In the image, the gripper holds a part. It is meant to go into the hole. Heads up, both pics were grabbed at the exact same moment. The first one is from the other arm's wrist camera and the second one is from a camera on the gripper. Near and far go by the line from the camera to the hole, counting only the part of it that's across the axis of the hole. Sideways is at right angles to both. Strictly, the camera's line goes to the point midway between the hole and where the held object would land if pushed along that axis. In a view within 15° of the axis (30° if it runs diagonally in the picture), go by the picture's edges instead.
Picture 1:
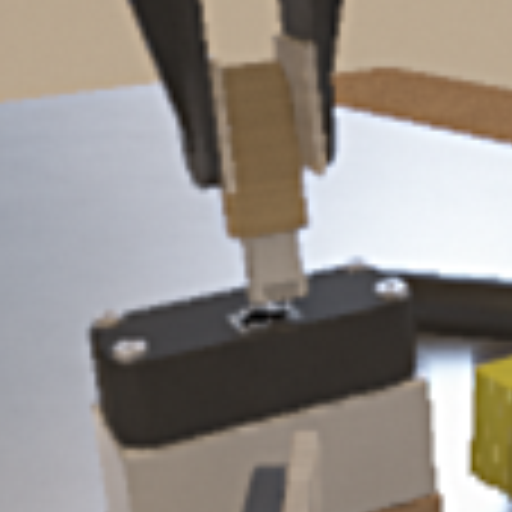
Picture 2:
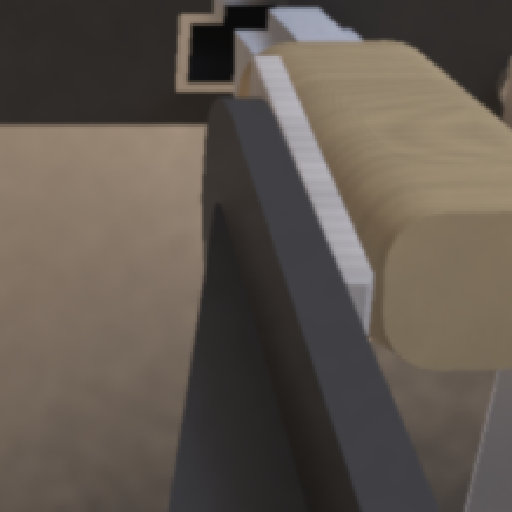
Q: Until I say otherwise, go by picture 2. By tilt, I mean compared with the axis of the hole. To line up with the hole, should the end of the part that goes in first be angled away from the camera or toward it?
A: toward
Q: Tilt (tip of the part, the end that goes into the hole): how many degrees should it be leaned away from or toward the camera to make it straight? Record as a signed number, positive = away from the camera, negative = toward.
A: -12°
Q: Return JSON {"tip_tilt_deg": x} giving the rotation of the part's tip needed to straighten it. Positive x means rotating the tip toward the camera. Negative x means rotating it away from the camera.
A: {"tip_tilt_deg": 12}
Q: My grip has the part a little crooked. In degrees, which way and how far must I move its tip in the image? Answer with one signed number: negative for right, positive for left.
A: -7°
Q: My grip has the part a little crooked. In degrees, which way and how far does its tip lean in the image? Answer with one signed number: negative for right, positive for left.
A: 7°
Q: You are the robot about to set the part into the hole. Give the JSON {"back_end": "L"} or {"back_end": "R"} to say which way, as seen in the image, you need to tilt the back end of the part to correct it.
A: {"back_end": "L"}
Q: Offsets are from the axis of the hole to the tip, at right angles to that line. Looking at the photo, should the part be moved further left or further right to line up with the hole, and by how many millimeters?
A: Further left, 3.9 mm
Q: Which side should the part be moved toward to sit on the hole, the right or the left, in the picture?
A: left
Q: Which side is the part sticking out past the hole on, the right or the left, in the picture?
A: right
